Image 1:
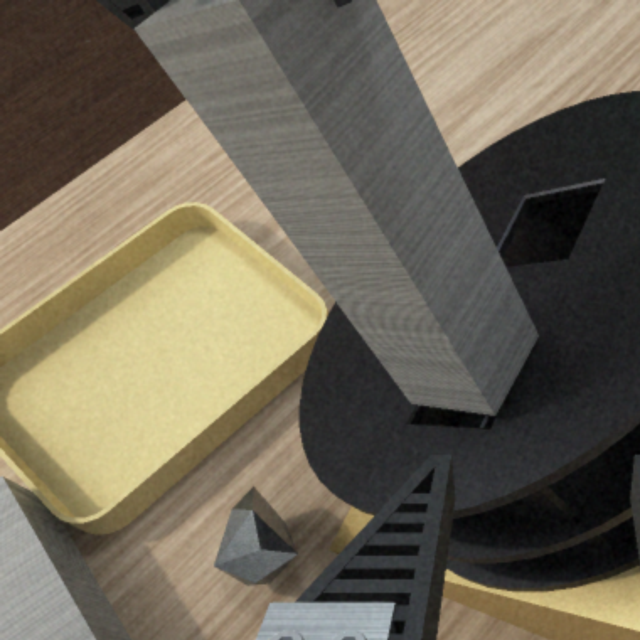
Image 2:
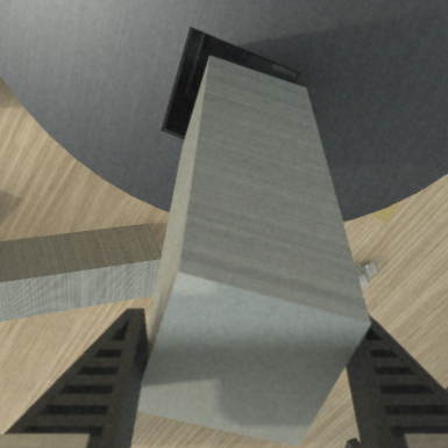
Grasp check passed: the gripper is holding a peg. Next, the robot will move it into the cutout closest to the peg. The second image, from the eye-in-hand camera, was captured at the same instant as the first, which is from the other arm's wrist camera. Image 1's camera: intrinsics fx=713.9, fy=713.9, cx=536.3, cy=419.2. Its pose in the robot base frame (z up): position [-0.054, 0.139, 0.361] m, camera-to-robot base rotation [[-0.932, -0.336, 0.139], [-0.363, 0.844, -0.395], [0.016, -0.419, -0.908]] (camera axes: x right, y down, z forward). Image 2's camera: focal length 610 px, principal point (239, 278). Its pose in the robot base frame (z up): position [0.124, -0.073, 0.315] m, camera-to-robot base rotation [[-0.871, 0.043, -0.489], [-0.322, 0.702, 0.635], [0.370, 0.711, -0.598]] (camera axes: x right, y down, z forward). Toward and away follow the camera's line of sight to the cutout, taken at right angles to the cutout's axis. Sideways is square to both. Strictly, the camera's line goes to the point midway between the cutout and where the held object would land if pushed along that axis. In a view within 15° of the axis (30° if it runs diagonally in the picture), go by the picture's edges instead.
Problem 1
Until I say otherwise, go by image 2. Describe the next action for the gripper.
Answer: Swing the peg's rear end 8.7° to the left and 7.4° away from the viewer, pivoting on its tip. Move the peg 7 mm to the left. Then guide it straight in.
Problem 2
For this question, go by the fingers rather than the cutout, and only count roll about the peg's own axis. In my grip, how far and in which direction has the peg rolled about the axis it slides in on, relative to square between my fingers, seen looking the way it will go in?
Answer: 18.4° clockwise
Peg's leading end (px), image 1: (474, 369)
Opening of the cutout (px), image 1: (470, 377)
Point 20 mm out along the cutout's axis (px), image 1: (437, 344)
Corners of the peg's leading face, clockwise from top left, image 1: (457, 329), (538, 335), (495, 415), (411, 403)
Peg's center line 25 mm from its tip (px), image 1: (445, 320)
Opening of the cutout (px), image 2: (227, 103)
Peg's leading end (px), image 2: (242, 118)
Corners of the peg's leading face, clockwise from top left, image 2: (209, 55), (306, 87), (271, 175), (182, 147)
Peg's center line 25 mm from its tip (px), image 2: (242, 145)
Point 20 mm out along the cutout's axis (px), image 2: (216, 125)
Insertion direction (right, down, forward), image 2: [0.19, -0.61, 0.77]
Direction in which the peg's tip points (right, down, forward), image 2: [0.00, -0.58, 0.82]
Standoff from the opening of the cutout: 6 mm
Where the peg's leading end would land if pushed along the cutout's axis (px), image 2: (245, 112)
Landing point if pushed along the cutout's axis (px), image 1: (483, 378)
